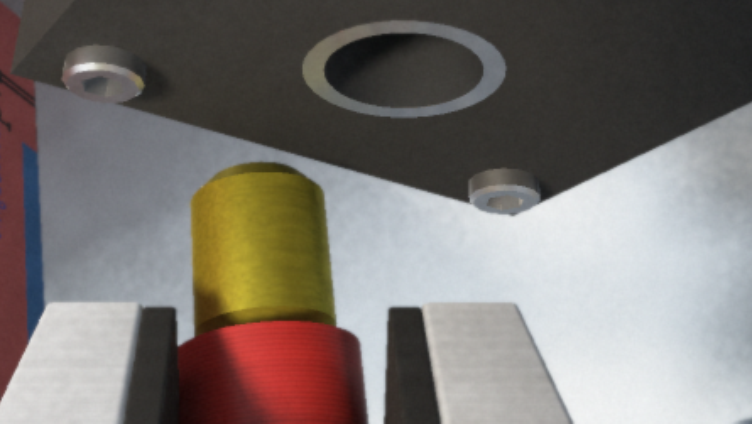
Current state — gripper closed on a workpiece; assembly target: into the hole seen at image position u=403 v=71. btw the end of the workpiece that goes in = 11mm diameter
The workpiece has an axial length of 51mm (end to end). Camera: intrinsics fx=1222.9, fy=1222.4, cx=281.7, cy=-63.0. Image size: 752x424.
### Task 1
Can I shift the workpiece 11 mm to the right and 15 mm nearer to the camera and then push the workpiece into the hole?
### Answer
No. Swing the workpiece's tail end 7° to the left, pivoting on its tip. Then make that move, and push it straight in.
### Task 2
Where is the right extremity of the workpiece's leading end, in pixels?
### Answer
(302, 178)
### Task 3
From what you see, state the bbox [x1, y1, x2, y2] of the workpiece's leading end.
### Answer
[210, 161, 302, 200]
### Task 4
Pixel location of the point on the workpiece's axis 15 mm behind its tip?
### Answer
(267, 365)
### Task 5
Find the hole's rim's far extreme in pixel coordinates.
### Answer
(398, 107)
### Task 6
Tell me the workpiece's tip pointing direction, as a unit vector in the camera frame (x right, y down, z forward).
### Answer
[-0.07, -0.81, 0.58]
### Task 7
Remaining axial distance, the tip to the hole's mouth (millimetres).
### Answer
3 mm
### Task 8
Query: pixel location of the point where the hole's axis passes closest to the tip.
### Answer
(403, 102)
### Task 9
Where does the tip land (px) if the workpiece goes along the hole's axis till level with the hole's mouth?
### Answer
(258, 153)
